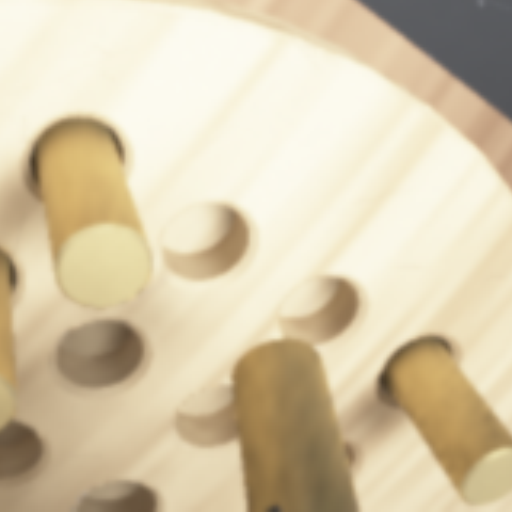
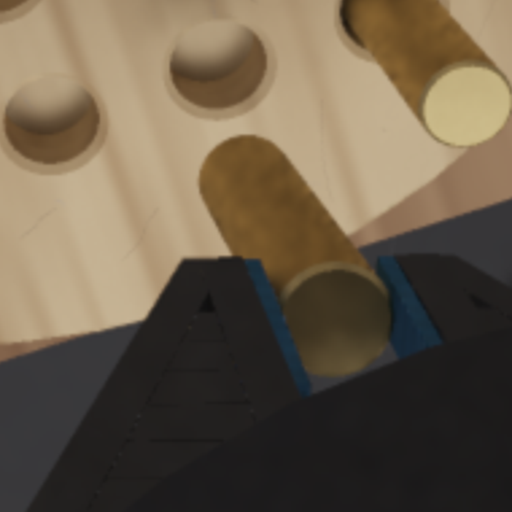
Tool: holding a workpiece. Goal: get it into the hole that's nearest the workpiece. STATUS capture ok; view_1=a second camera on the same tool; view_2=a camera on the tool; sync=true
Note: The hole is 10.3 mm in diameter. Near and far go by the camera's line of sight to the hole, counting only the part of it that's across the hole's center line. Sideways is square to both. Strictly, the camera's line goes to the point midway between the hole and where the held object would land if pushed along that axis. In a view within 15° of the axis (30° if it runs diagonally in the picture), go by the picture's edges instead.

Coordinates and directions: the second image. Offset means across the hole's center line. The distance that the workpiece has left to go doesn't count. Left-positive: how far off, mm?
2 mm

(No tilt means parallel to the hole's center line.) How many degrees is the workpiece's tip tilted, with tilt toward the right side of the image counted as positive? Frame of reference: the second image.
-3.7°

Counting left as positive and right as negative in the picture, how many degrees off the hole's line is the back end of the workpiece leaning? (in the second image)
-3.7°

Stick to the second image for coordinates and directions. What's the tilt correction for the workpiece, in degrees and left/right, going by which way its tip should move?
3.7° right

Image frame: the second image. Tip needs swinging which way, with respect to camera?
Toward the camera.

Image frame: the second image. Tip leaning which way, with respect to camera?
Away from the camera.
